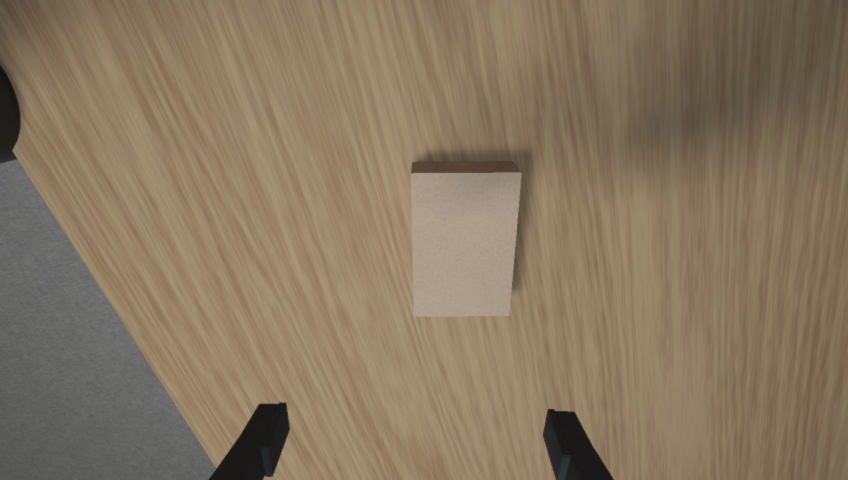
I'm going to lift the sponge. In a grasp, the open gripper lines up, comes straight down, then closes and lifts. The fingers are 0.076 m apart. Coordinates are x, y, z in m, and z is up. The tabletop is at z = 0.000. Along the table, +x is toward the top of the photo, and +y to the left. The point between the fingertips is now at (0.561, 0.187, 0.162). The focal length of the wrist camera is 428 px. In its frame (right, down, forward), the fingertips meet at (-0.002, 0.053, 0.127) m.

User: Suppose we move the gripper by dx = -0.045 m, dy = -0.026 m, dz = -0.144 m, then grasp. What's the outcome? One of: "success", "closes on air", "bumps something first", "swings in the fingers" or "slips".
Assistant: success

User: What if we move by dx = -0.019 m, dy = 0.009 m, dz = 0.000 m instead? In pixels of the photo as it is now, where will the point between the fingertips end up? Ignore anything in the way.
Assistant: (388, 463)

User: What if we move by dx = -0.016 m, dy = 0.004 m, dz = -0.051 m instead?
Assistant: (409, 351)

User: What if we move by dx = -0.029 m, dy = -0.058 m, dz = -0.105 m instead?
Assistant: (527, 307)

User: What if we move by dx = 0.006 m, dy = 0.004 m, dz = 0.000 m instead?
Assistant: (404, 403)

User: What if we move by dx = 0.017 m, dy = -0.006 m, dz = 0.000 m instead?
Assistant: (438, 374)

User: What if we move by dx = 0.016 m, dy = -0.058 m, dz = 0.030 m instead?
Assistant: (679, 471)
